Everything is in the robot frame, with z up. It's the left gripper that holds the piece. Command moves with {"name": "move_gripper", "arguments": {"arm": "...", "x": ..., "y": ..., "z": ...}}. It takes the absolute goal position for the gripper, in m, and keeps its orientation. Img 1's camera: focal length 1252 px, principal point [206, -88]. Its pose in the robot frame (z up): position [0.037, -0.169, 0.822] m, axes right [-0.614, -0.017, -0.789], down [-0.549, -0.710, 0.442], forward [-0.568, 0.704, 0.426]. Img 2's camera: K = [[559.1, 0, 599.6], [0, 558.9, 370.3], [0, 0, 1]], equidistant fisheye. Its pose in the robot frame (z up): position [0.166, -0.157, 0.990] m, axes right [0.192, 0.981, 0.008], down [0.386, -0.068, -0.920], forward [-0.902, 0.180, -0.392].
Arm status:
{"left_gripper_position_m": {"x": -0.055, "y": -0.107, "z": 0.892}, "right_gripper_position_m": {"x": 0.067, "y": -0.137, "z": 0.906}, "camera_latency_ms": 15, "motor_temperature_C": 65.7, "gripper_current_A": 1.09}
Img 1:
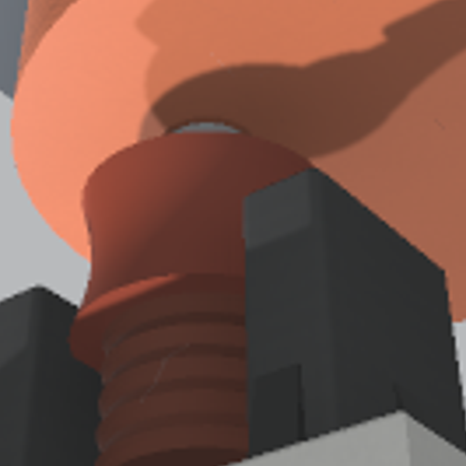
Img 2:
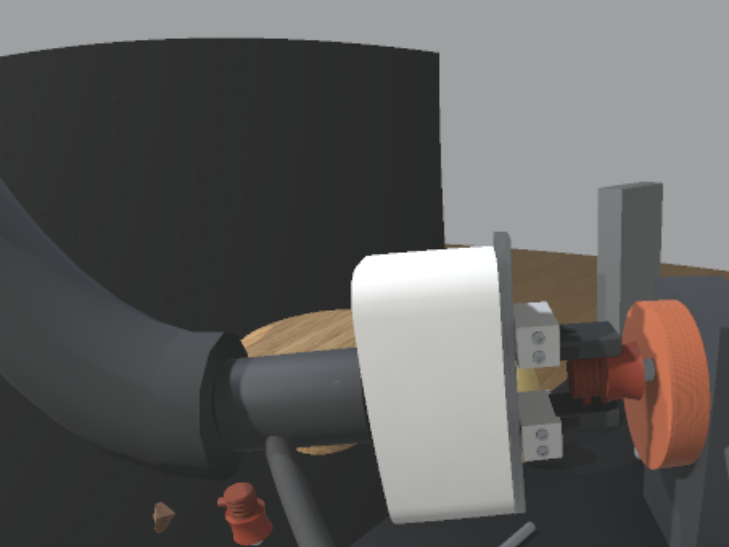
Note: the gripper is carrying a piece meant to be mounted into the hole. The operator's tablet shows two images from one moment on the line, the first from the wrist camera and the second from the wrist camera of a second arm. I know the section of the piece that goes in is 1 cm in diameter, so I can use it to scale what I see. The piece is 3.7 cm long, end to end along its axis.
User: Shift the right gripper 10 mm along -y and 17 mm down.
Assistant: {"name": "move_gripper", "arguments": {"arm": "right", "x": 0.067, "y": -0.147, "z": 0.889}}
